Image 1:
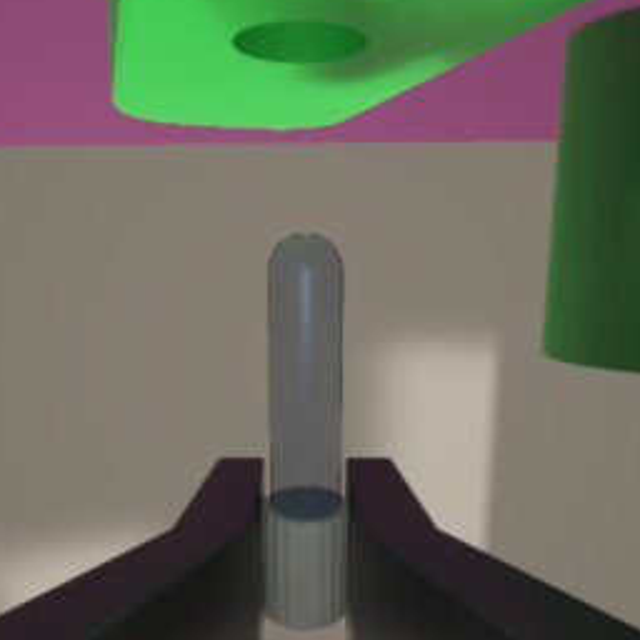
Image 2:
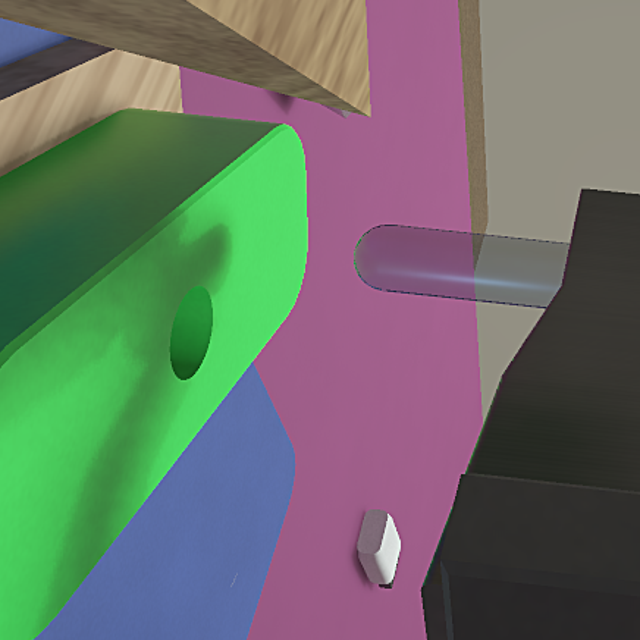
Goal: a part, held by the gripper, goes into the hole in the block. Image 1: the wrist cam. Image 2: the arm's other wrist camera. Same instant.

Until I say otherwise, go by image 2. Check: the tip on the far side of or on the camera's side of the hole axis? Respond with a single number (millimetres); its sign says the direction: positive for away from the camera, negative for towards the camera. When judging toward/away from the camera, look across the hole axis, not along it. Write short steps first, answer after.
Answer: Image 2: tip at [355, 254], hole at [192, 332]
Image 1: tip at [305, 233], hole at [299, 44]
Let g be the gap along the axis, d the offset away from image 2's camera, and s the offset downward in image 2
s ≈ -11.8 mm
In image 2 it looks 17.7 mm out along the axis: 0.92 g + 0.39 d + 0.02 s = 17.7
In image 1 it looks 0.6 mm across the axis (right is positive): -0.73 d - 0.68 s = 0.6
Solving: g = 15.2 mm, d = 10.2 mm
Answer: 10.2
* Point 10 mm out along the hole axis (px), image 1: [299, 170]
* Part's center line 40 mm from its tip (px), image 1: [305, 557]
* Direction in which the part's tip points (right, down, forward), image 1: [0.00, -0.98, -0.20]
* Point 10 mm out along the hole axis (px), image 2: [275, 341]
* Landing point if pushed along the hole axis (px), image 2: [240, 241]
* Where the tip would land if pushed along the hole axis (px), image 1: [305, 89]
